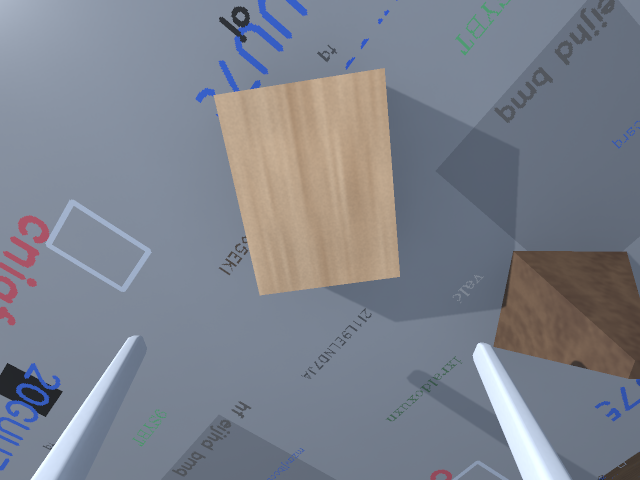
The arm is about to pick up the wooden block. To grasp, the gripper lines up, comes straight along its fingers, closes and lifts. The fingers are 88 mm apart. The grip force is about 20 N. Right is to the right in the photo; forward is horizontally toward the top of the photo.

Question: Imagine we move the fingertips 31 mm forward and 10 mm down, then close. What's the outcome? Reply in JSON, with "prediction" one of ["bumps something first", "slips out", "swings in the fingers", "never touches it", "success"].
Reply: {"prediction": "never touches it"}

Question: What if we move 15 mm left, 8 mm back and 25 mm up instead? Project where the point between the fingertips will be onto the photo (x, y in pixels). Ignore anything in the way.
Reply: (238, 455)

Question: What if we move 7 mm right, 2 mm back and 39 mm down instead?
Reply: (332, 285)

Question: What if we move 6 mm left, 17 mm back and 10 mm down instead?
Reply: (293, 373)

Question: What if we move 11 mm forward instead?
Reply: (310, 309)

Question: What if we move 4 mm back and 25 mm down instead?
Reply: (312, 309)

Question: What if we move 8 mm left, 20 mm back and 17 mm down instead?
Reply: (288, 365)

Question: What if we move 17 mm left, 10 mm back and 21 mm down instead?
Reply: (261, 332)
